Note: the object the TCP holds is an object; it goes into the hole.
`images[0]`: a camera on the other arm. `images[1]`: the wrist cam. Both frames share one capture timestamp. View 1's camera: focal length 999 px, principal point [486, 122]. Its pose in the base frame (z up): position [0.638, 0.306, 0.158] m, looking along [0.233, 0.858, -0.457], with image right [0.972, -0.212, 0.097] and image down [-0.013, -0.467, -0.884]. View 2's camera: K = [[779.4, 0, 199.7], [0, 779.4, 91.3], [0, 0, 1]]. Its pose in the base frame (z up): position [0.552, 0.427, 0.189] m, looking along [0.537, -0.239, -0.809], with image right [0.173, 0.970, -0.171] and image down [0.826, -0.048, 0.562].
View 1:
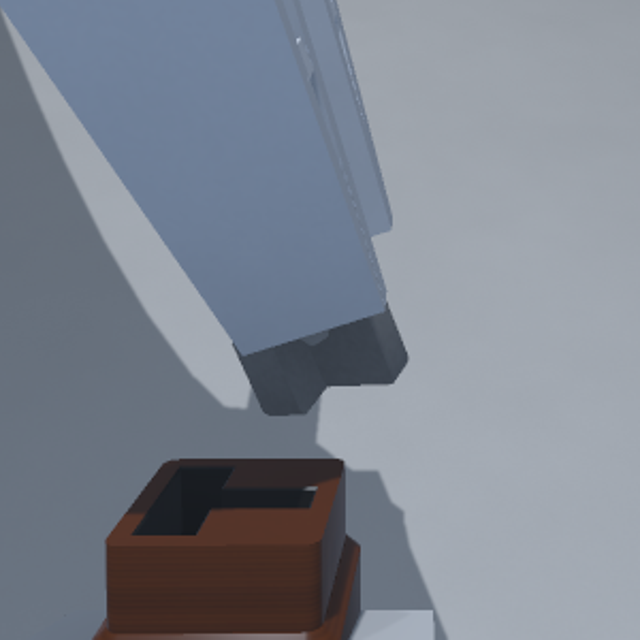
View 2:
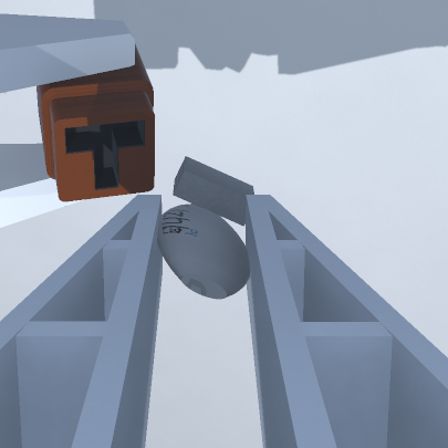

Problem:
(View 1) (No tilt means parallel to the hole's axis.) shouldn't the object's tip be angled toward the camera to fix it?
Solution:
yes
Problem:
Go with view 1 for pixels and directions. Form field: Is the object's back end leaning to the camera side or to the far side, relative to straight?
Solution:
The back end leans 12° to the camera side.
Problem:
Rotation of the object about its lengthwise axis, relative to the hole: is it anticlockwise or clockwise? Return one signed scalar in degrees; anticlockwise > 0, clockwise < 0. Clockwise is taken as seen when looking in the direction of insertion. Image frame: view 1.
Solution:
-25
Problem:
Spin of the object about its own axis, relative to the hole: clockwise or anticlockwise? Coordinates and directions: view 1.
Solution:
Clockwise
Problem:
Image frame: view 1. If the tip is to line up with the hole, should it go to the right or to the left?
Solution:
Left
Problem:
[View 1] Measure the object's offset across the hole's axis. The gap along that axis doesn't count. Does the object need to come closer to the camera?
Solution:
Yes.
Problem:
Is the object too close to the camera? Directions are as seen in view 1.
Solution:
No.
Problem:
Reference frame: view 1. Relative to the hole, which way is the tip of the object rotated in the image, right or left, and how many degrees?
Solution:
Right, 20 degrees
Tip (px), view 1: [349, 375]
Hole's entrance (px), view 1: [235, 497]
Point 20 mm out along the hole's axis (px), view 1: [232, 285]
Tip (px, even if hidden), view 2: [203, 201]
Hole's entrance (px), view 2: [106, 157]
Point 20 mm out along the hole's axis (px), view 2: [123, 225]
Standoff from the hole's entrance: 5.9 mm
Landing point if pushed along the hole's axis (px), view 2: [196, 183]
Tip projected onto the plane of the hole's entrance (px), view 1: [349, 428]
